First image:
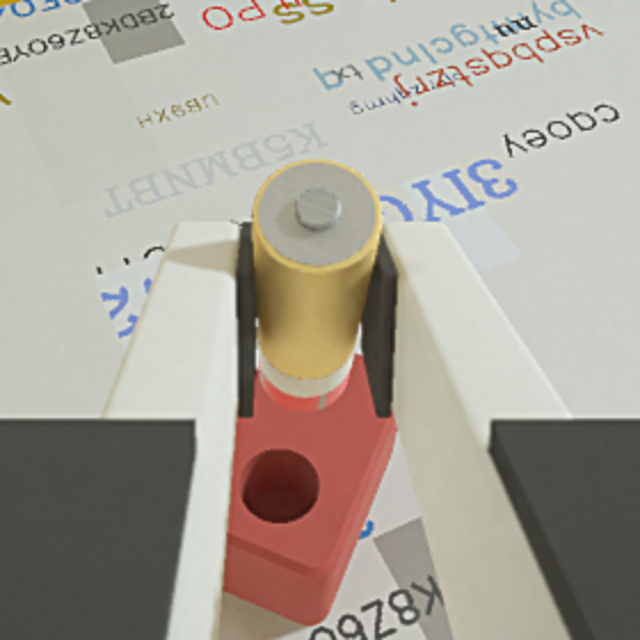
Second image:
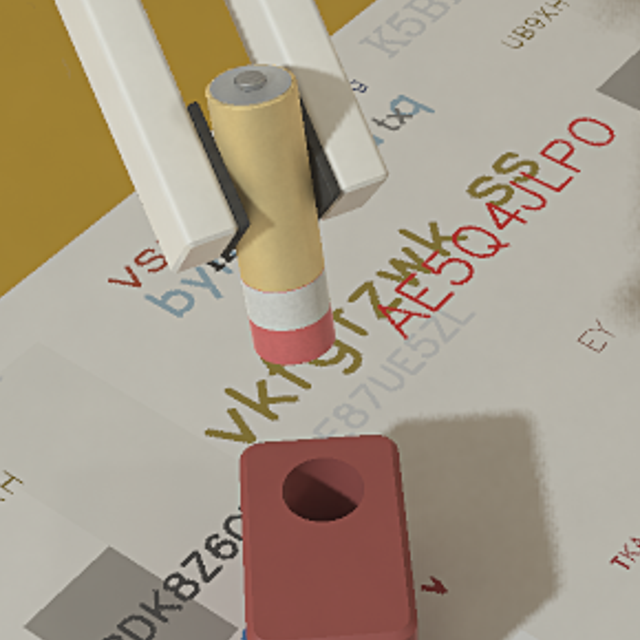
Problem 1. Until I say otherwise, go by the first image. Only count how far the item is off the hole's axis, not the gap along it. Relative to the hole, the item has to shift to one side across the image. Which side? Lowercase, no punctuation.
left
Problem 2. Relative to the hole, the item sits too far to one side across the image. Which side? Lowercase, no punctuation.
right
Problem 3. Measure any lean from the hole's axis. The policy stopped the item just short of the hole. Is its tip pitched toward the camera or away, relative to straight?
Its tip is pitched away from the camera.
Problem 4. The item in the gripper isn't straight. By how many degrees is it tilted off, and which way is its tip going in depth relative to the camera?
12°, tip away from the camera
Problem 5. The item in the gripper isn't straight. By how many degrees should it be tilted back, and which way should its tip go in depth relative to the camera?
12°, tip toward the camera
